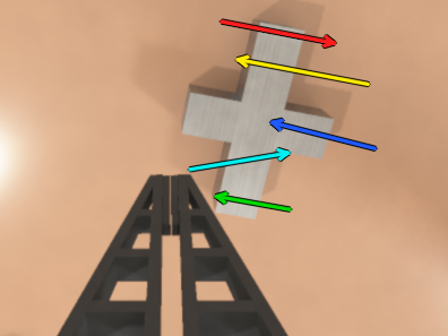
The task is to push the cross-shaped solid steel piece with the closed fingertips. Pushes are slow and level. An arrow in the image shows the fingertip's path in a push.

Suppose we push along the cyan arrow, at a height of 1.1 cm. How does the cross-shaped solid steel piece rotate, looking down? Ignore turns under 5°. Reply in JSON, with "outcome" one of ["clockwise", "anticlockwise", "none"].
{"outcome": "anticlockwise"}
